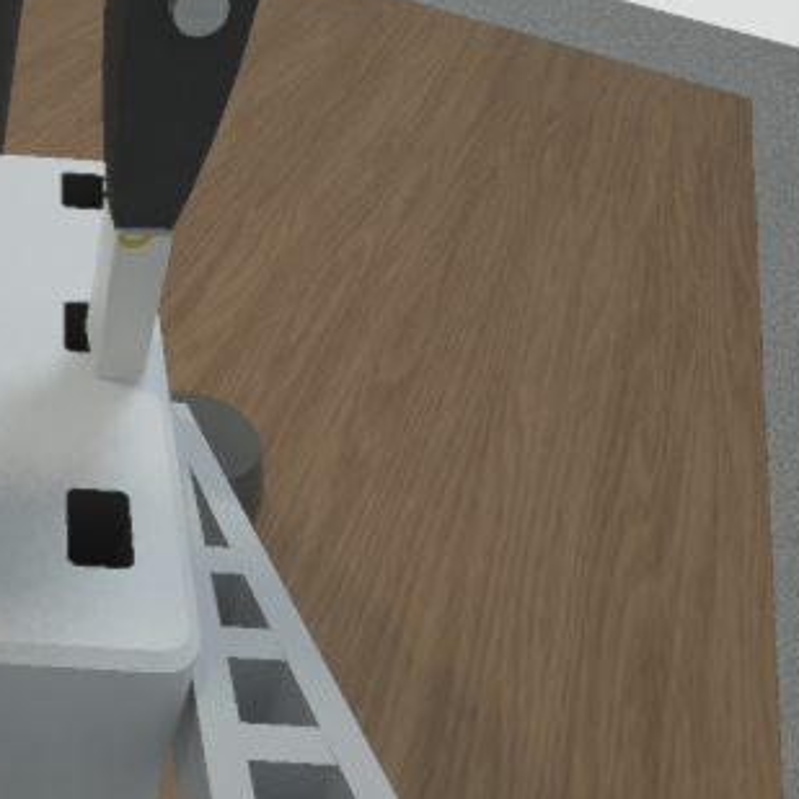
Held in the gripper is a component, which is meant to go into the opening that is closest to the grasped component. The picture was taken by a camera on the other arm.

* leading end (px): [114, 351]
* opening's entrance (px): [89, 326]
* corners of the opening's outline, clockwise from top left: [62, 300], [114, 303], [118, 355], [63, 351]
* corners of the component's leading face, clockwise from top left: [86, 326], [132, 327], [144, 377], [95, 376]
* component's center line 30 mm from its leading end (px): [158, 102]
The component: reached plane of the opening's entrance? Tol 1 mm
yes
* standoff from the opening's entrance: 0 mm
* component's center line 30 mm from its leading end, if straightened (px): [154, 102]
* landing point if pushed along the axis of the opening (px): [114, 352]
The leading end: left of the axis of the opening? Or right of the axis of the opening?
right
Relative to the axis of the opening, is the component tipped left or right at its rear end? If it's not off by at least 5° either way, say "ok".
ok
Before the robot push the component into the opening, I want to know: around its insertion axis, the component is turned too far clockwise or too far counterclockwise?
Too far counterclockwise
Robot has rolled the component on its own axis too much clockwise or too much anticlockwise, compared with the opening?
anticlockwise
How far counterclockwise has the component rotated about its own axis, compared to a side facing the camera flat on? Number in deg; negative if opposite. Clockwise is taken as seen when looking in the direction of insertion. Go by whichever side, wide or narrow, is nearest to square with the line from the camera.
14
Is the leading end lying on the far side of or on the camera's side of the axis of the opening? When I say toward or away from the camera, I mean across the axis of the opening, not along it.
camera's side
